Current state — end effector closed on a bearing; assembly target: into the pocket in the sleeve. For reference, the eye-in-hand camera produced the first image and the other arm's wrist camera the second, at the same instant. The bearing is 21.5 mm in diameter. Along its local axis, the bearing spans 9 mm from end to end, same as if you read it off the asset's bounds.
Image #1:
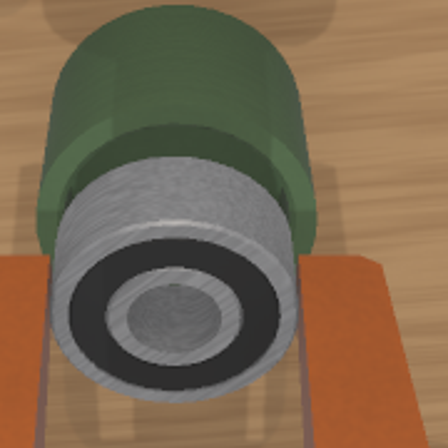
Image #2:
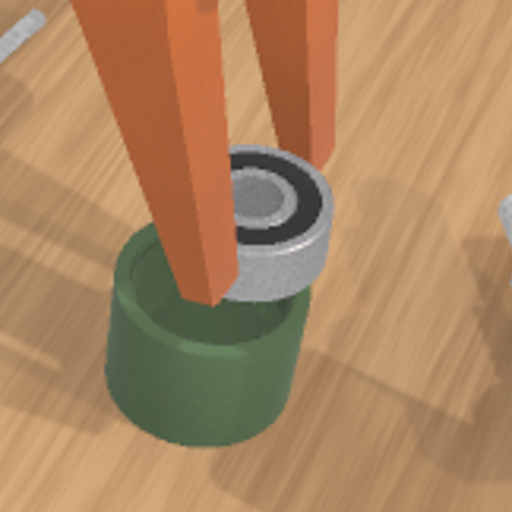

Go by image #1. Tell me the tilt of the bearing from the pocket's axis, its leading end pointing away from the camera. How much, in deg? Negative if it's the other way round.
-3

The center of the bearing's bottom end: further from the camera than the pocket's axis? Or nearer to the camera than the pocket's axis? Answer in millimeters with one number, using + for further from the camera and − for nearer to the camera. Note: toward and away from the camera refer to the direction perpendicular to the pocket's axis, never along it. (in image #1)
-4
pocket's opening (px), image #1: (176, 226)
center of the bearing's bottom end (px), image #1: (174, 252)
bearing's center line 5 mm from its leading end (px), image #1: (174, 288)
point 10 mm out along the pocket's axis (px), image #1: (176, 289)
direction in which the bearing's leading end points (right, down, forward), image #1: [0.00, -0.66, 0.75]
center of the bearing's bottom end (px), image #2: (248, 244)
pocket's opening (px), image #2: (213, 280)
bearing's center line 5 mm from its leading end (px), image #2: (251, 218)
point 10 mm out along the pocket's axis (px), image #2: (221, 231)
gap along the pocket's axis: 10 mm
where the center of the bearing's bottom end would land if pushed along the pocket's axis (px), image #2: (239, 292)
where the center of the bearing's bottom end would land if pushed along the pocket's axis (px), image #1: (174, 192)
